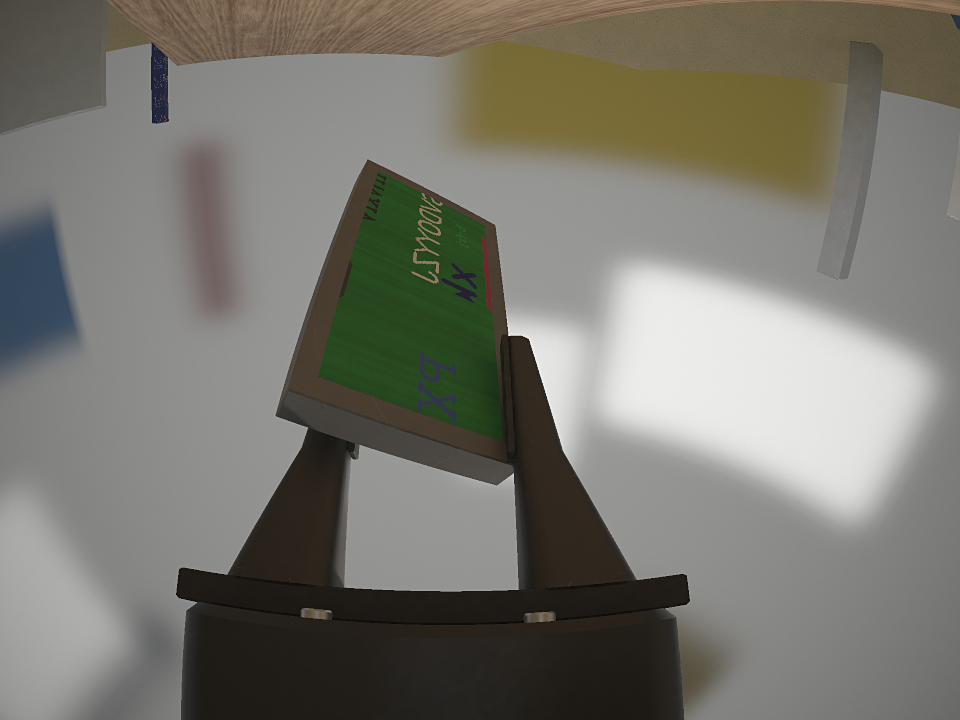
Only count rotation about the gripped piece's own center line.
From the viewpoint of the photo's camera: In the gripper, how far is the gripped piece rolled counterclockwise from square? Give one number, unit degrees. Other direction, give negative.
-30

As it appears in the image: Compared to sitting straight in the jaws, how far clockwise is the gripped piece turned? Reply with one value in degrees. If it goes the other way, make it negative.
30

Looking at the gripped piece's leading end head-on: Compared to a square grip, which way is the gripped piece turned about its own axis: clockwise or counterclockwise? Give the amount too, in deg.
30° counterclockwise

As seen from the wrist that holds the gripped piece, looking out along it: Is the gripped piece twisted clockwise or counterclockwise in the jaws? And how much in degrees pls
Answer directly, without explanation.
30° clockwise
